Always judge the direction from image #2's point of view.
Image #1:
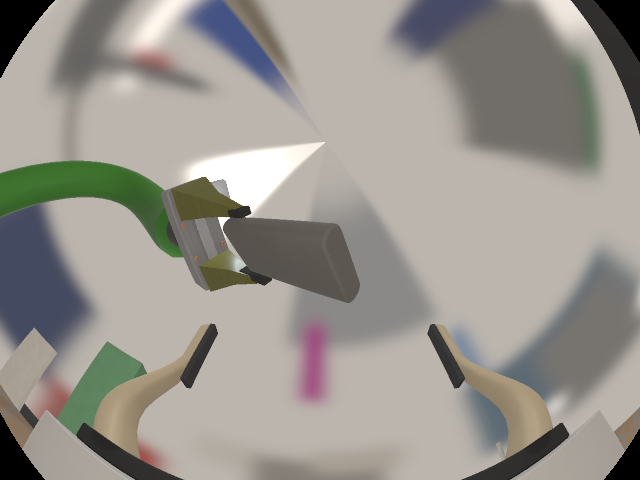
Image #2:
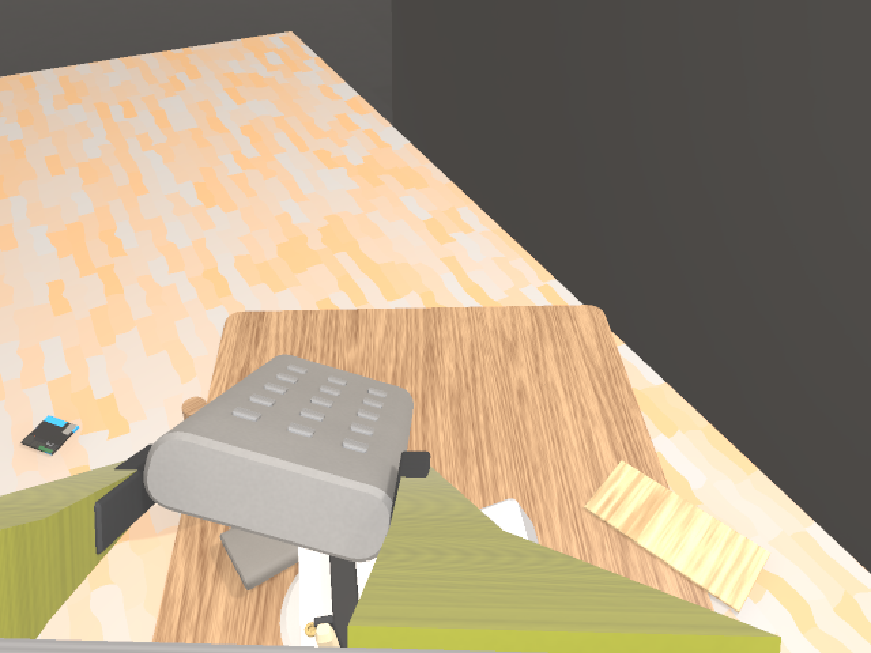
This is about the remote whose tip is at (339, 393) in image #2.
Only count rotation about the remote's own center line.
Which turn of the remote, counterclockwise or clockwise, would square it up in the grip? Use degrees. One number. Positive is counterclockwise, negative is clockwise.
15
